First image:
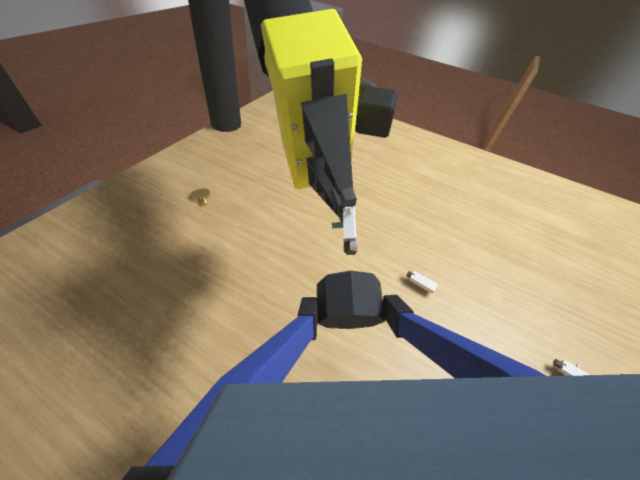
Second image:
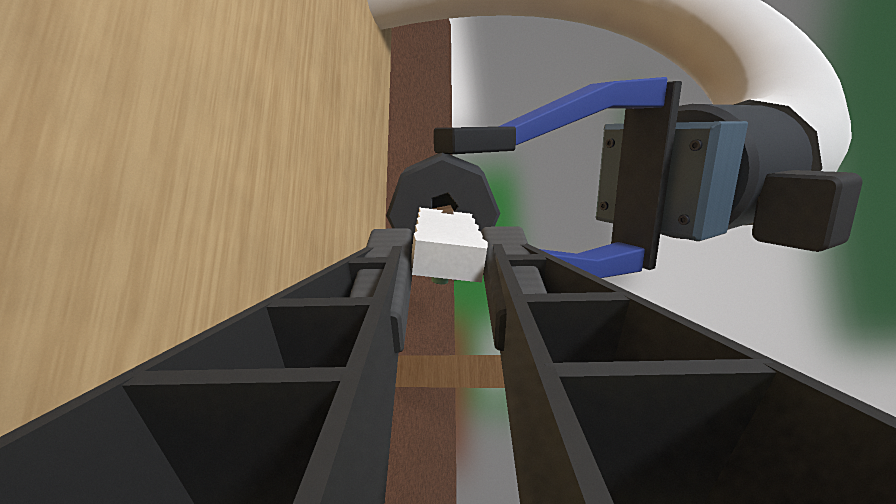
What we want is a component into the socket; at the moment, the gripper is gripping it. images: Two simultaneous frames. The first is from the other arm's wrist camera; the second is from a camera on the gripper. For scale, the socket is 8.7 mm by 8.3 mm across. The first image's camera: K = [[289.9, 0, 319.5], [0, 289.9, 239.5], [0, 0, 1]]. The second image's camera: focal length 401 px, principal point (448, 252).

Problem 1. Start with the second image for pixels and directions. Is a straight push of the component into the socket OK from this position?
No. Roll the component 8° counterclockwise, as seen from its rear end. Then push it straight in.
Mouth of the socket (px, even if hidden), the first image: (352, 281)
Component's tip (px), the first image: (350, 252)
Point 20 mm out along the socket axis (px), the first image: (350, 249)
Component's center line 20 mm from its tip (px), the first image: (349, 223)
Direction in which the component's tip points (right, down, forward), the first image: [-0.01, 0.90, -0.44]
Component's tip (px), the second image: (443, 219)
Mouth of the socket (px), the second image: (443, 206)
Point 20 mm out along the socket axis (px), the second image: (443, 221)
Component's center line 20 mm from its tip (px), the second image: (445, 235)
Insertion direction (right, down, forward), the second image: [-0.01, -0.30, 0.96]
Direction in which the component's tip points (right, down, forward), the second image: [-0.04, -0.26, 0.96]
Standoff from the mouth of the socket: 17.8 mm
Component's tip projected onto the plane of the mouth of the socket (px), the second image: (443, 206)
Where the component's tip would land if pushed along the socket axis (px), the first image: (352, 281)
